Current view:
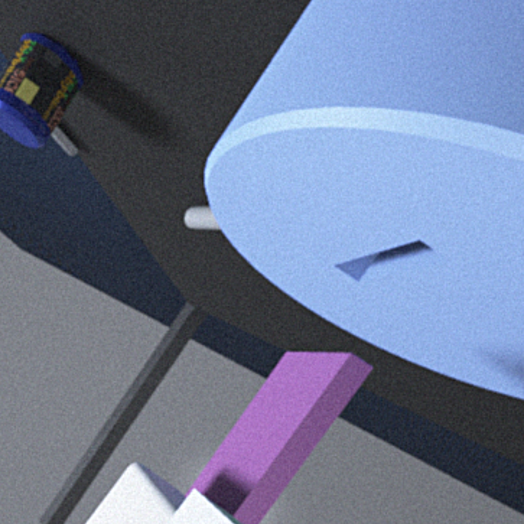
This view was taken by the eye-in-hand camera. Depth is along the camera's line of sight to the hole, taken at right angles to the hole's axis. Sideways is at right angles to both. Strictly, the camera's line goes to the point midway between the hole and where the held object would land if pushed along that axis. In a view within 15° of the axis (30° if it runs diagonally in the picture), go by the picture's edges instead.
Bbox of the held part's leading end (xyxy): [287, 351, 373, 366]
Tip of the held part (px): (325, 358)

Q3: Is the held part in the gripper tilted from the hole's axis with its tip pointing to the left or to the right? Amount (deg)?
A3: 0°

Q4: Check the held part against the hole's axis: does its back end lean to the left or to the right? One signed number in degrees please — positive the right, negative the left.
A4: 0

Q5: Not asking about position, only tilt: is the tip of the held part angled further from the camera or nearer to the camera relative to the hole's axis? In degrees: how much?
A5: 0°
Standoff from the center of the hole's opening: 19.9 mm
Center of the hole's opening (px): (385, 263)
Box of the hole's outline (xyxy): [333, 239, 453, 282]
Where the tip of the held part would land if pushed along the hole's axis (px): (390, 266)
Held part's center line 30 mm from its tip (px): (230, 489)
